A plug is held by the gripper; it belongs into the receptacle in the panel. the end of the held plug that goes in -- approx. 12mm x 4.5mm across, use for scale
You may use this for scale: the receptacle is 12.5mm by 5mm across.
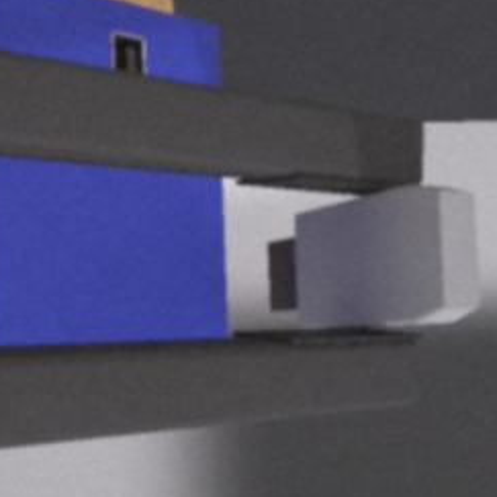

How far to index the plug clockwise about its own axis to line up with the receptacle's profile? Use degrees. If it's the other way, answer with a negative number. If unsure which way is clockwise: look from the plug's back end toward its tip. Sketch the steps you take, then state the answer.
Across its tip, its midline runs from (277, 242) to (280, 311)
Matched to the receptacle, that would run from (278, 242) to (280, 311)
So it's rolled about 0°
Answer: 0
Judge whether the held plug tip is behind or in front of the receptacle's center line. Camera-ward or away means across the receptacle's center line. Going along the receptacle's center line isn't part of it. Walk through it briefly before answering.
Tip at (279, 277), receptacle at (129, 77)
Gap along the axis ≈ 0.6 mm
Pushed straight in, it lands at (277, 277)
Its miss has a component of 94.2 px away from the viewer
Scale that way ≈ 4.99 px/mm
Offset = 94.2 / 4.99 = 18.9 mm
Answer: behind
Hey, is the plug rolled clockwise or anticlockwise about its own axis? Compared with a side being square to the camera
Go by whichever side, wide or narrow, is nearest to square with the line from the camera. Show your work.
Across its tip, its midline runs from (277, 242) to (280, 311)
Square to the camera, that would run from (273, 242) to (284, 311)
So it's rolled about 8° clockwise
Answer: clockwise
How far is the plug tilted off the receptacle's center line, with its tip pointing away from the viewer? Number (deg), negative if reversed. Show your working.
If it were straight, the plug would be seen about 41° from end-on
It's seen about 29° from end-on
Its back end leans 41 - 29 = 12° toward the viewer, so its tip points away from the viewer
Answer: 12
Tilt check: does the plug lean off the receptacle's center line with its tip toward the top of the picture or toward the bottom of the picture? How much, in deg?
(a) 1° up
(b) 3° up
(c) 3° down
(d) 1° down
c
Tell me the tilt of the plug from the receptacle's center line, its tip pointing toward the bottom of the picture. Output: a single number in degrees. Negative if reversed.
3
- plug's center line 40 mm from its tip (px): (416, 256)
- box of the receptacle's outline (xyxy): [113, 32, 145, 120]
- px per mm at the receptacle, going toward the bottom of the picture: 6.9
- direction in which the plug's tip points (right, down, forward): [-0.61, 0.05, 0.79]
